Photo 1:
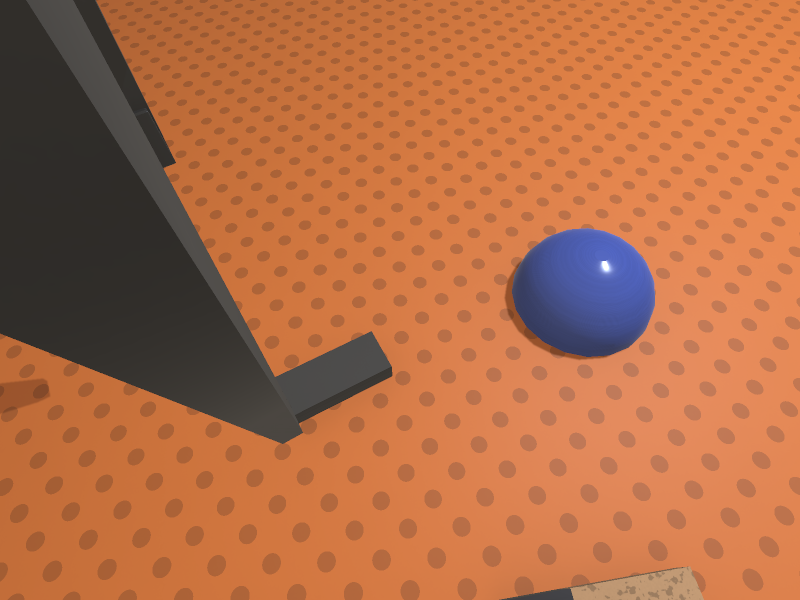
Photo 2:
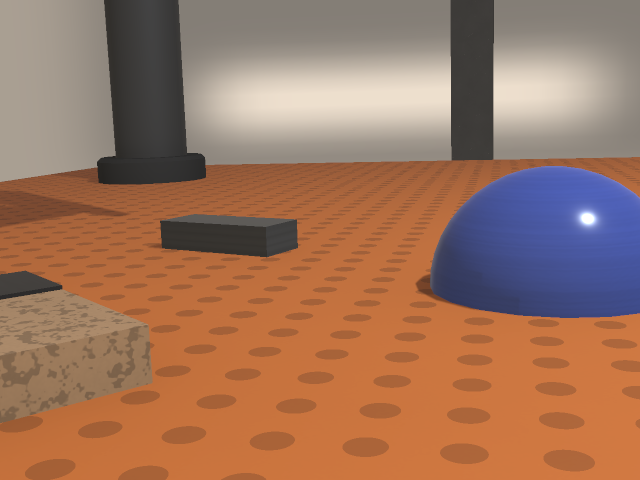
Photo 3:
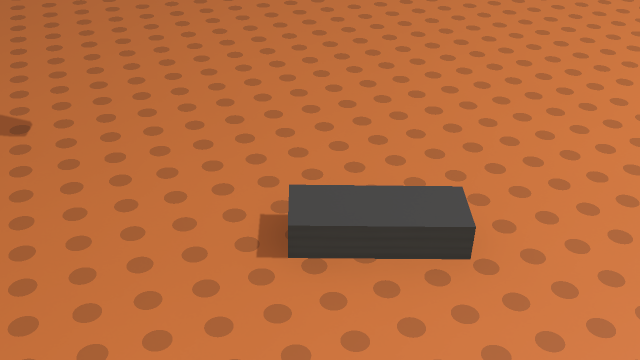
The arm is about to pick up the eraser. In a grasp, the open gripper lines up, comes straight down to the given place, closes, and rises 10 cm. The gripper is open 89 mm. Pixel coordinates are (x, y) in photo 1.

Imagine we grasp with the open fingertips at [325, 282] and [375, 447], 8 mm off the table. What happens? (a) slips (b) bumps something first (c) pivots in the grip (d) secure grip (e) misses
d
